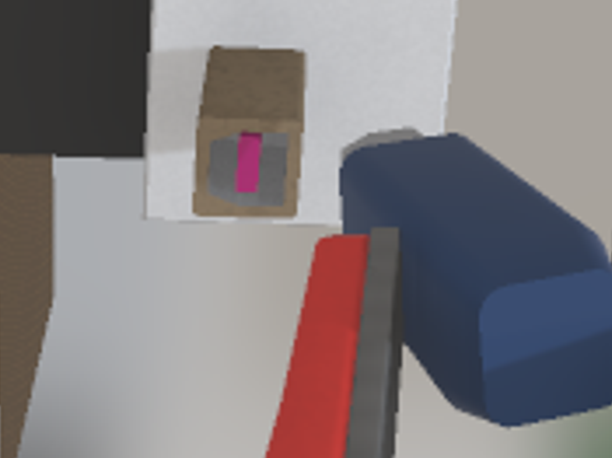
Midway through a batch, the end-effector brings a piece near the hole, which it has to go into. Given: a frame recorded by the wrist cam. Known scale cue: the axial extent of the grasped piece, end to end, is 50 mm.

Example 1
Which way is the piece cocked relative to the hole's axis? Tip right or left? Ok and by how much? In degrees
left, 11.6 degrees
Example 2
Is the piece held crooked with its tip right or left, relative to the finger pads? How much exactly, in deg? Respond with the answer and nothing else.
left, 18.4 degrees
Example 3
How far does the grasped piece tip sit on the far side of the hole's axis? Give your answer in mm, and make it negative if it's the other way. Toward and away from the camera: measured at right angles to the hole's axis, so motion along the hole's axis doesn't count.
-3.9
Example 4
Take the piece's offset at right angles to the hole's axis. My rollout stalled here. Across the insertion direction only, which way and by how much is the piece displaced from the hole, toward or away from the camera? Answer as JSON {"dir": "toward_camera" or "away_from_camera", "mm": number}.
{"dir": "toward_camera", "mm": 3.9}
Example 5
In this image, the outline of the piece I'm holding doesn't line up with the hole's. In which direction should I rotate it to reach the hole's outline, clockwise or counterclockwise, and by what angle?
Clockwise, 6.4°.
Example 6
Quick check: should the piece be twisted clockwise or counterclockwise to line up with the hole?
clockwise
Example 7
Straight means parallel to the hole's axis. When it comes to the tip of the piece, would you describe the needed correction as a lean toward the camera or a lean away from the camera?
Toward
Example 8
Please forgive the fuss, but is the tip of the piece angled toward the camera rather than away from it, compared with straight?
No
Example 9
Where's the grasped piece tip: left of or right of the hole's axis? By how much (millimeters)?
right, 12.9 mm
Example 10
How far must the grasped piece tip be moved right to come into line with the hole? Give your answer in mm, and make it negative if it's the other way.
-12.9
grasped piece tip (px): (378, 172)
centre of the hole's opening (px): (247, 169)
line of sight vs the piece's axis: 19.4 degrees
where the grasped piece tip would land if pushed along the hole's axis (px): (376, 134)
